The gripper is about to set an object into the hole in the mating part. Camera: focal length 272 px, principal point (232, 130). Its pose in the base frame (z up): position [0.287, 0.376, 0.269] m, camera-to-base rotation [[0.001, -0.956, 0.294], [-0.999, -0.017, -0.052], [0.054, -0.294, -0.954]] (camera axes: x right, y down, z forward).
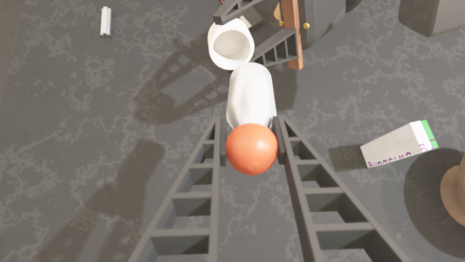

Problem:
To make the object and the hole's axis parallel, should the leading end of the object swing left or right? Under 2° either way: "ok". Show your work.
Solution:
Leading end at (250, 81)
50 mm back along its center line: (251, 132)
If it were straight, that would be at (267, 132)
The difference has a component of 16.0 px left
At about 2.15 px/mm, that's 16.0 / 2.15 = 7.4 mm
Its rear end leans asin(7.4 / 50) = 9° that way, so its leading end points right
So: Left

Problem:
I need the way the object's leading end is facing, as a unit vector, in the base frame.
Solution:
[0.82, -0.08, -0.56]

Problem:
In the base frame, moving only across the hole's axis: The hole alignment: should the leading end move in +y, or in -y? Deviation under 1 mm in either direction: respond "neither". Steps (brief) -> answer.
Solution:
Move right ≈ -5.4 mm, along [0.25, -0.94, 0.23]
Move away from the camera ≈ -10.4 mm, along [-0.52, -0.34, -0.78]
y: -5.4 × -0.94 + -10.4 × -0.34 = 8.6 mm
So: +y

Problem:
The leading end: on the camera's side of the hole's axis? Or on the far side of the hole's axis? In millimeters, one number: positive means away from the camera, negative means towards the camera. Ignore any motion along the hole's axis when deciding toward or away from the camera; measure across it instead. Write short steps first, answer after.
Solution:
Leading end at (250, 81), hole at (231, 49)
Gap along the axis ≈ 31.8 mm
Pushed straight in, it lands at (243, 60)
Its miss has a component of 14.3 px away from the camera
Scale that way ≈ 1.37 px/mm
Offset = 14.3 / 1.37 = 10.4 mm
So: +10.4

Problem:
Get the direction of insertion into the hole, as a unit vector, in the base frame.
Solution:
[0.82, 0.08, -0.57]
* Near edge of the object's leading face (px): (245, 63)
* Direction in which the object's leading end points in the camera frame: [0.05, -0.62, 0.78]
